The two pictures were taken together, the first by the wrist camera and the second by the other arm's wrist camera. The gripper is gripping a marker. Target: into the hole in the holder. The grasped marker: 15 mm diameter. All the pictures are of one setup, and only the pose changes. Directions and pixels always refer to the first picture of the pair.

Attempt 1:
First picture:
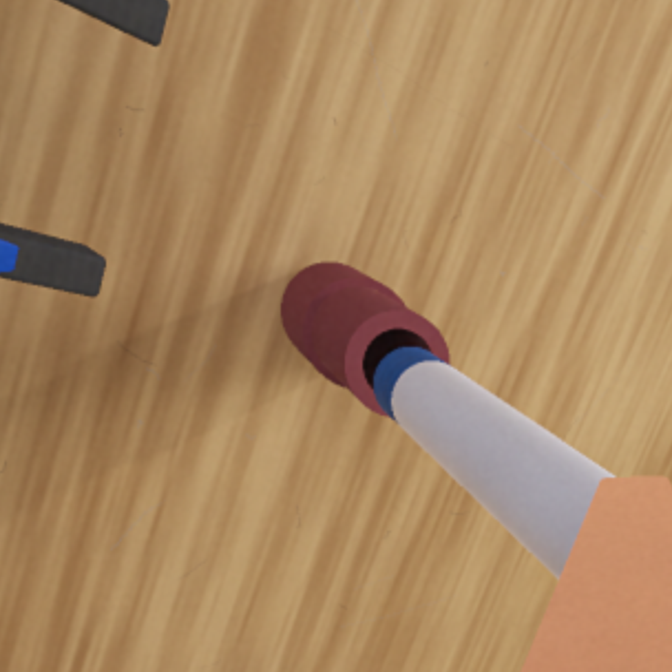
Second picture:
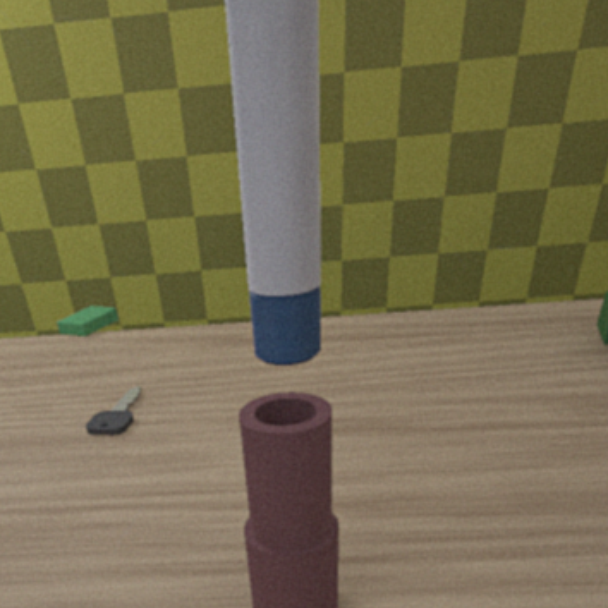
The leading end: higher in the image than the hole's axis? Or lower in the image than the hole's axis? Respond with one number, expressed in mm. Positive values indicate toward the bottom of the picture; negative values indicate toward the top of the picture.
0.4
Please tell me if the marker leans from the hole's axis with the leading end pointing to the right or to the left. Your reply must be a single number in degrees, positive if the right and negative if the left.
0
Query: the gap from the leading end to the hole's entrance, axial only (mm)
14.1 mm

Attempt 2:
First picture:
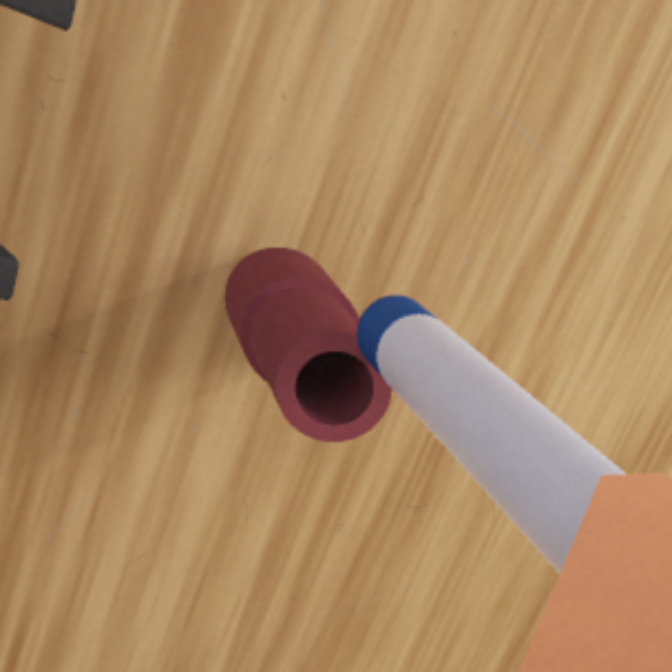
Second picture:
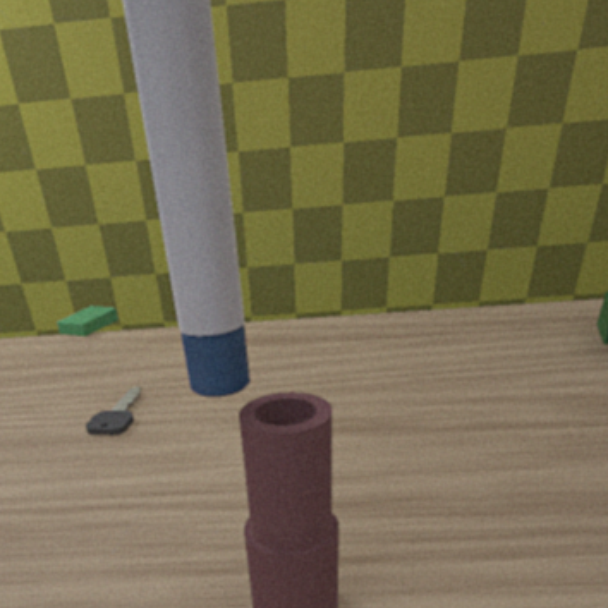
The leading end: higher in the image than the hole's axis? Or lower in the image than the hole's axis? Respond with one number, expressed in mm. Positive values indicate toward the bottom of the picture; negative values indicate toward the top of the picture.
-11.1
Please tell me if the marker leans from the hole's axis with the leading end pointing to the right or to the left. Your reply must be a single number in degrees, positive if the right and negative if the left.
-3
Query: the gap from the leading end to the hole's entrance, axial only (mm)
4.8 mm
